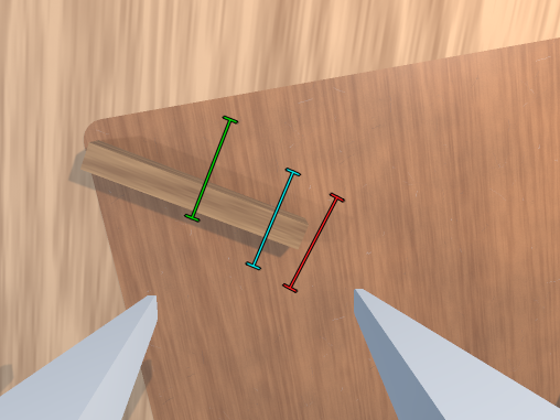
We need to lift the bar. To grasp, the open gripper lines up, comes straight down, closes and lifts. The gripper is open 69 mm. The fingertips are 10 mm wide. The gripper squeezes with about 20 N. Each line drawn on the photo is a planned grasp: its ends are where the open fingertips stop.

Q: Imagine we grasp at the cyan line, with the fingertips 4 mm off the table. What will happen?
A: It's held firmly, and lifts cleanly.
